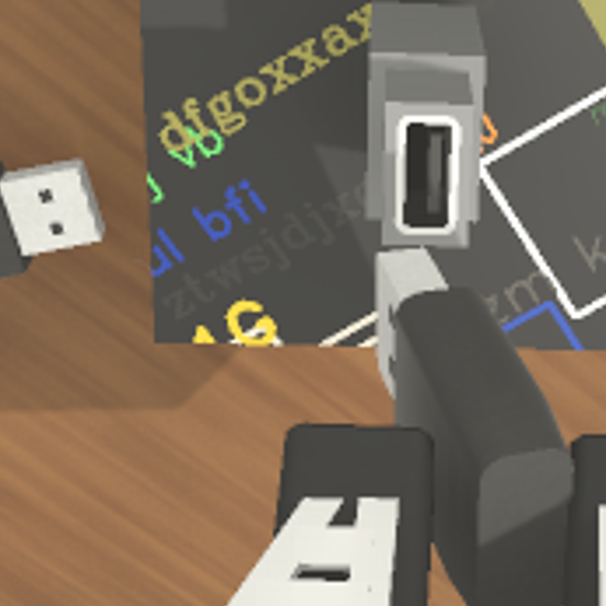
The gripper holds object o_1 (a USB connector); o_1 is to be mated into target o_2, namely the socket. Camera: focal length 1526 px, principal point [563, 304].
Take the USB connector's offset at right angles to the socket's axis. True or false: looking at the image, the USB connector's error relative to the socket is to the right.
False

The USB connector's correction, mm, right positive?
3.3 mm

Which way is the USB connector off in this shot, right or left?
It's off to the left.

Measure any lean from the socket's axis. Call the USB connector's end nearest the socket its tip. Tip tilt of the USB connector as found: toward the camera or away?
As found, the tip is tilted 6° toward the camera.

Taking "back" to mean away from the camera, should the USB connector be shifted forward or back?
back

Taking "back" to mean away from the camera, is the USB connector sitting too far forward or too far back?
too far forward

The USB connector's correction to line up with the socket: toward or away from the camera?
Away

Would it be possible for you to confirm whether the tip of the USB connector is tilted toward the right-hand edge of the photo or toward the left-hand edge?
It is tilted toward the left-hand edge.

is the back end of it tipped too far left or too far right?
right

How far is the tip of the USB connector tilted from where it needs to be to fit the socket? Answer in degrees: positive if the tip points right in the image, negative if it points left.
-14°
